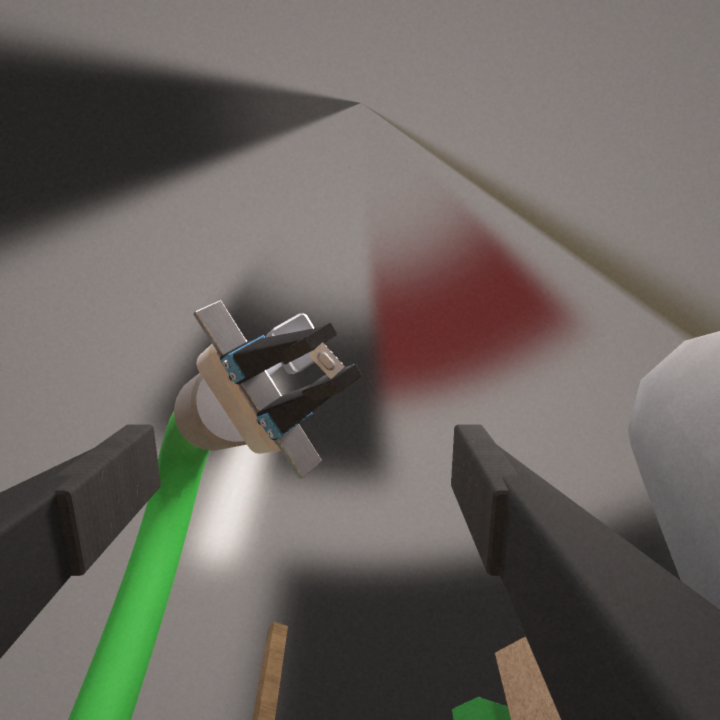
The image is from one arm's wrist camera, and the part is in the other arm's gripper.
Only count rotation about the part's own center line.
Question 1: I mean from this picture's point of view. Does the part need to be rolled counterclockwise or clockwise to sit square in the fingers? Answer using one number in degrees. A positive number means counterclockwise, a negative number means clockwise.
-11.3
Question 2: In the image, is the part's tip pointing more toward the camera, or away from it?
Toward
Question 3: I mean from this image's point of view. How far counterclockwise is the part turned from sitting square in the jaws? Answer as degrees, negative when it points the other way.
11.3
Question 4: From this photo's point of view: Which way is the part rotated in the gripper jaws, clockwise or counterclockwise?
Counterclockwise
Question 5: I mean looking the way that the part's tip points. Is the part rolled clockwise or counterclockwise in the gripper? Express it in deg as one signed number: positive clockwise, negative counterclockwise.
11.3
